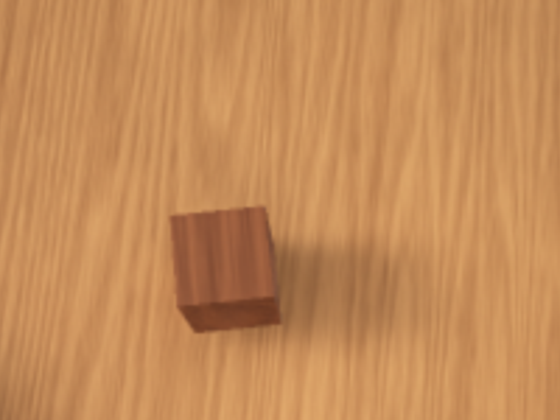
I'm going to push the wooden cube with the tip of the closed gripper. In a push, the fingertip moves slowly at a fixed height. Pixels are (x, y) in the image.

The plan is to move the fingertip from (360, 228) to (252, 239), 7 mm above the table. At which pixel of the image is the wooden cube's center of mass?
(228, 272)

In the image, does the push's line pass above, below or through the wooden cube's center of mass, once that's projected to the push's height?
Above it

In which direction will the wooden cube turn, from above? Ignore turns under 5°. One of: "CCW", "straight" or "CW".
CCW
